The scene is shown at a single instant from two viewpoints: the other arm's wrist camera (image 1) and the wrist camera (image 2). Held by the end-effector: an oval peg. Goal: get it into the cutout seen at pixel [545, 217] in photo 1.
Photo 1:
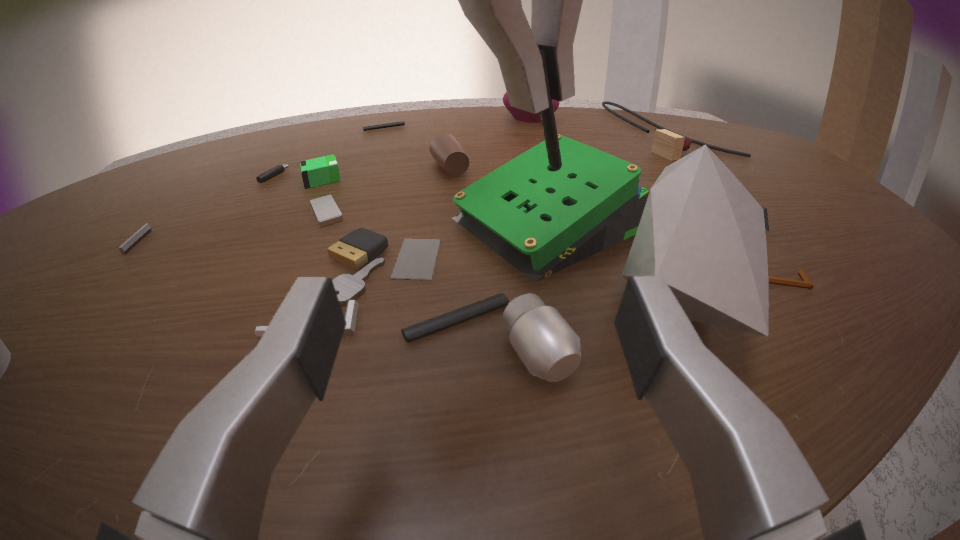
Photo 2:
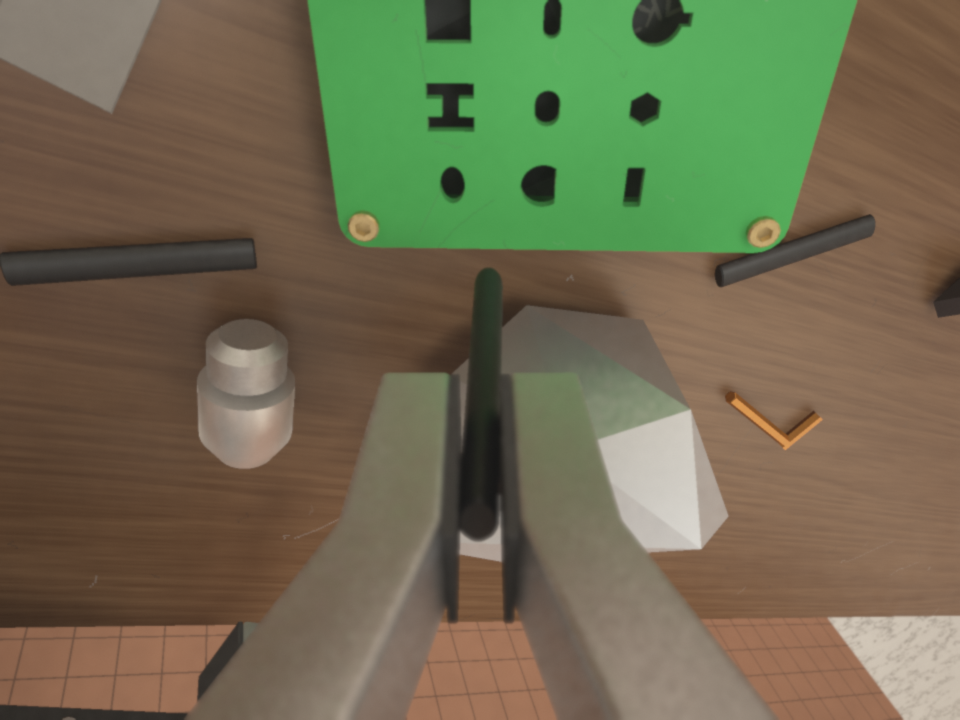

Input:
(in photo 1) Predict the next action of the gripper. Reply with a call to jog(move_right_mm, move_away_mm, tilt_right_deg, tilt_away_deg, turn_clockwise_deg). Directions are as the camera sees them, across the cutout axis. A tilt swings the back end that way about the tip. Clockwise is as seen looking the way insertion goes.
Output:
jog(-9.3, -1.7, 0, 0, 0)
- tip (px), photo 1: [555, 164]
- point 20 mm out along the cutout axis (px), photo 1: [540, 188]
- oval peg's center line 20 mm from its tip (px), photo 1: [549, 129]
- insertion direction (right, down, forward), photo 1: [0.24, 0.66, 0.71]
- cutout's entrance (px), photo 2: [452, 185]
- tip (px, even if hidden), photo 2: [488, 285]
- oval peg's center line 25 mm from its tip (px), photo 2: [484, 376]
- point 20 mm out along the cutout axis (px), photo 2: [445, 230]
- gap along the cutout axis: 31.5 mm
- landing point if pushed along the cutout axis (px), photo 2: [492, 205]
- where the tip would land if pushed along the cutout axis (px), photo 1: [562, 213]
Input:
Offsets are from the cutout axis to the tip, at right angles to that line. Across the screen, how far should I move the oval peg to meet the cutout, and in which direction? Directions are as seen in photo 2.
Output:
8.7 mm to the left
